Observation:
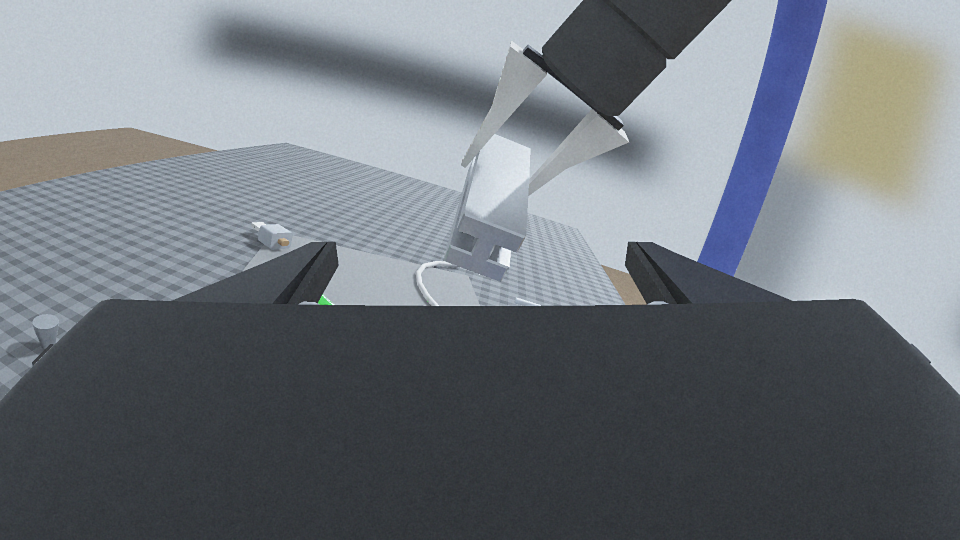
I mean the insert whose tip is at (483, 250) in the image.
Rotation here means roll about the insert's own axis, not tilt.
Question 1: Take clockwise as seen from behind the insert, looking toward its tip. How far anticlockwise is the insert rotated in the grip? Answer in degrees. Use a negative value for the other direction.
-15
